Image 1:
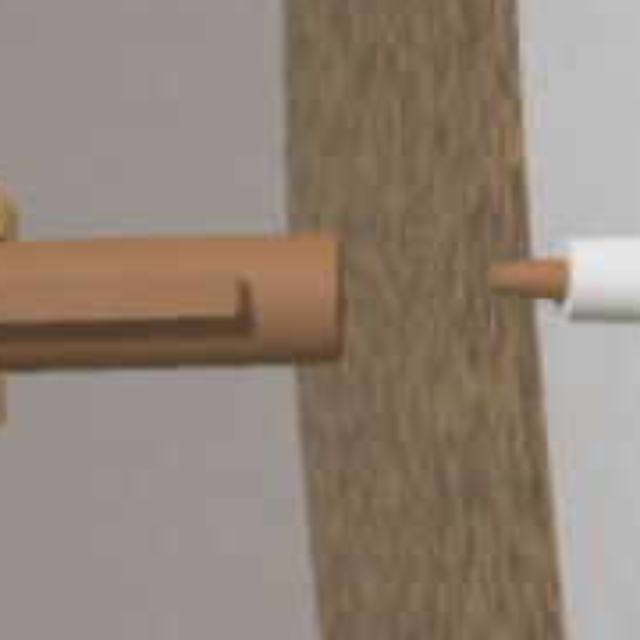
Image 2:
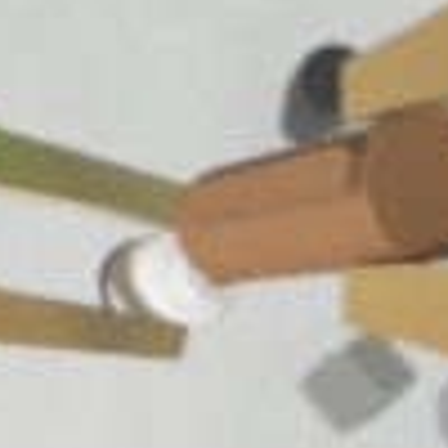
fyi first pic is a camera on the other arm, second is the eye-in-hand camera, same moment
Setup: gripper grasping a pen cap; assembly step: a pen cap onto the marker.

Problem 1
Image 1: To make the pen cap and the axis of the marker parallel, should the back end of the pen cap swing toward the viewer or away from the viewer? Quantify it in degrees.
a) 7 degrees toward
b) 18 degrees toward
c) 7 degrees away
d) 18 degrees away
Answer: a
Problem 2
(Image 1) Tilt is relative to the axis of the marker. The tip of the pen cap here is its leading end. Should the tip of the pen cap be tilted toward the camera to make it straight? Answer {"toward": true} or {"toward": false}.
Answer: {"toward": false}
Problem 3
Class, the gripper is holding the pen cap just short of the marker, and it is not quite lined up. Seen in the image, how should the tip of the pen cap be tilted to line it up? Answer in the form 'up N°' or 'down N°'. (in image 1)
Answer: down 2°
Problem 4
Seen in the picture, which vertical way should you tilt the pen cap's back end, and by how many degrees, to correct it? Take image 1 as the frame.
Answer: Up, 2°
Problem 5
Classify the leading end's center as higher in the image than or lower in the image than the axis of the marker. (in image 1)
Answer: Lower
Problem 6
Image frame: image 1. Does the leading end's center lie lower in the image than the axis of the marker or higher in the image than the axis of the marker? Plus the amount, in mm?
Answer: 2.4 mm lower
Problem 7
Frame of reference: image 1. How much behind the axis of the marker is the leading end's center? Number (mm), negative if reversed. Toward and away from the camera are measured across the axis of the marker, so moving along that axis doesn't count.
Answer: -6.9
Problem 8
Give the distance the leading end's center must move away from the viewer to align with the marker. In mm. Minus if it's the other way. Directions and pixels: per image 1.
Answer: +6.9
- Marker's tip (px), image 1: [490, 278]
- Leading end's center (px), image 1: [340, 298]
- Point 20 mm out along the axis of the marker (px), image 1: [315, 276]
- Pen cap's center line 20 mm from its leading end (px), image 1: [155, 303]
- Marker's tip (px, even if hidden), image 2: [237, 265]
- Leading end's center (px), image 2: [228, 224]
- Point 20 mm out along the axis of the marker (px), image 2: [283, 257]
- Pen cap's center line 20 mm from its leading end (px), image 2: [301, 211]
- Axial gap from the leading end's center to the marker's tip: 17.8 mm
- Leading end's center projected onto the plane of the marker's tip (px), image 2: [192, 235]
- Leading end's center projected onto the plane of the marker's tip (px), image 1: [503, 300]
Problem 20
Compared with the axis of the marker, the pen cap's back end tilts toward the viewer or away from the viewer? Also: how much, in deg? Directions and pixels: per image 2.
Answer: 7 degrees away
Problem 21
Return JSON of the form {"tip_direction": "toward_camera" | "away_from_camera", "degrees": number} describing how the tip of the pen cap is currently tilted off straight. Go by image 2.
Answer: {"tip_direction": "toward_camera", "degrees": 7}
